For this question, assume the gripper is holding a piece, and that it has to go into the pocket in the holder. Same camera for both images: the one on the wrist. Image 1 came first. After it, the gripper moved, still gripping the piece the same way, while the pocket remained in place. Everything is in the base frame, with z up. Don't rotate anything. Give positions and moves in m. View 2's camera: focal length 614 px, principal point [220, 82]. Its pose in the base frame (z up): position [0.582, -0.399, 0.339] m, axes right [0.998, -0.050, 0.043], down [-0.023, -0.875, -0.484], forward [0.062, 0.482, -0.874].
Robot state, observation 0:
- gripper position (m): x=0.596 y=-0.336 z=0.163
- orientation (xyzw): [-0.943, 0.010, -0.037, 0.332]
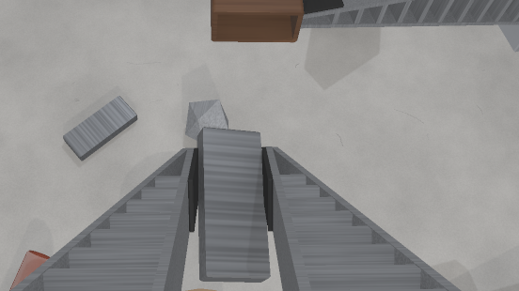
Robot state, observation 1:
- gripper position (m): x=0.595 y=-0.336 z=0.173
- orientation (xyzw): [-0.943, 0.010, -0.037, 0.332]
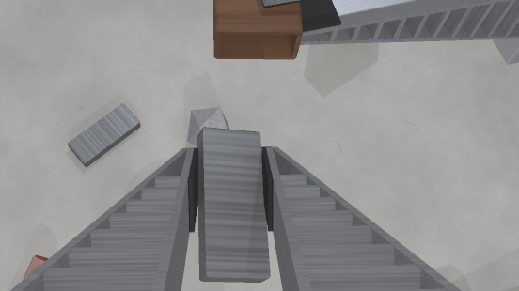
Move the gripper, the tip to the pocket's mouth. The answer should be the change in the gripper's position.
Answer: x=0.010 y=0.026 z=0.007
